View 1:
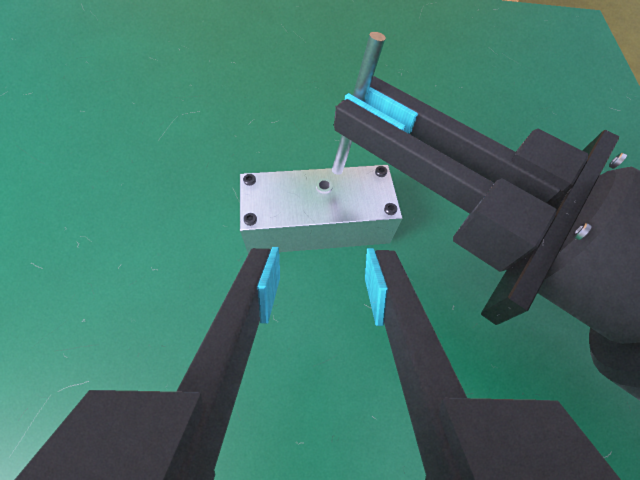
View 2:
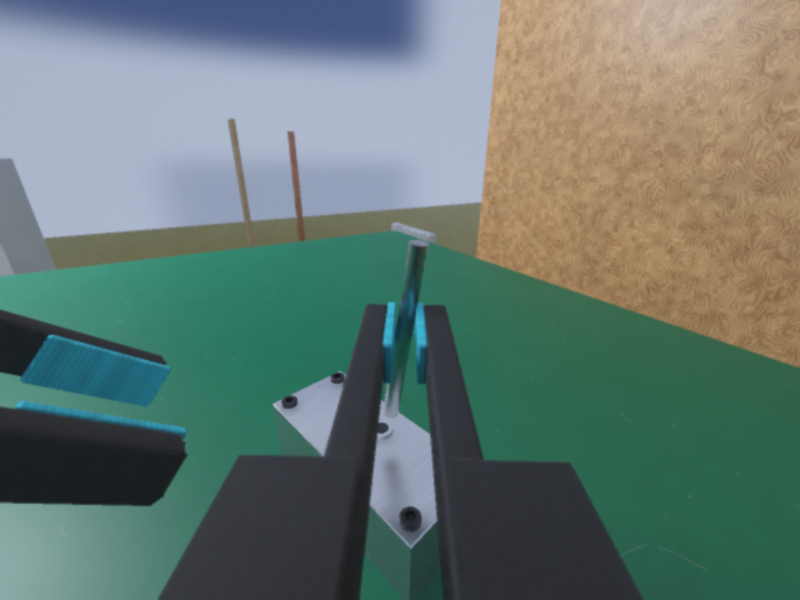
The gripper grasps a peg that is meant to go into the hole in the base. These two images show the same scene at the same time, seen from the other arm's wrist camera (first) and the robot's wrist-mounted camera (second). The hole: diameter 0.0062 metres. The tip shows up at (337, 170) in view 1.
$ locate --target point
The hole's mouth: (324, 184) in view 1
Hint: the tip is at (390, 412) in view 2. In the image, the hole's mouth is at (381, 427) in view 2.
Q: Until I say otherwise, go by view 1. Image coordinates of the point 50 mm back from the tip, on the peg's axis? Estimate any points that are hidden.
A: (364, 78)

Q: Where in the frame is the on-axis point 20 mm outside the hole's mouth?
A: (326, 159)

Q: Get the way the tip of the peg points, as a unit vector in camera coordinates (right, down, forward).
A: [-0.16, 0.51, 0.84]

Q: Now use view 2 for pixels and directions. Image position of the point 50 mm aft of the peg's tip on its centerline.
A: (410, 291)

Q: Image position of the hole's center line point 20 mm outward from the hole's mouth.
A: (380, 386)

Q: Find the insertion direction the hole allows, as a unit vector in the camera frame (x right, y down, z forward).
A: [-0.01, 0.92, 0.39]

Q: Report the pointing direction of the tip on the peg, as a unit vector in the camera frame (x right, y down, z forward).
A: [-0.14, 0.89, 0.44]

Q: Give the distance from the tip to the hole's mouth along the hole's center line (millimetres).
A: 11.7 mm

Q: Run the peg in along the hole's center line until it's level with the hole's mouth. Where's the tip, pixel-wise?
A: (390, 436)

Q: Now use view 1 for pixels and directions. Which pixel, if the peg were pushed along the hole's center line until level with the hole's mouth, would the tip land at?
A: (335, 184)

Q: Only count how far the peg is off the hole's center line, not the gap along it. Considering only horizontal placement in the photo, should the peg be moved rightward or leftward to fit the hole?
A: It should be moved leftward.

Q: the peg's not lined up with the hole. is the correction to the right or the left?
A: to the left

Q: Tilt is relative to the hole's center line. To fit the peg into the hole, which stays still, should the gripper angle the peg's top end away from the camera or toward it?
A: Angle the top end 4 degrees toward the camera.

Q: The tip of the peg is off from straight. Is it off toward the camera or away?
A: toward

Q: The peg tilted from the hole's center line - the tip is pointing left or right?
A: left

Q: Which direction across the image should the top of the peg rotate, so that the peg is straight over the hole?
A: Left
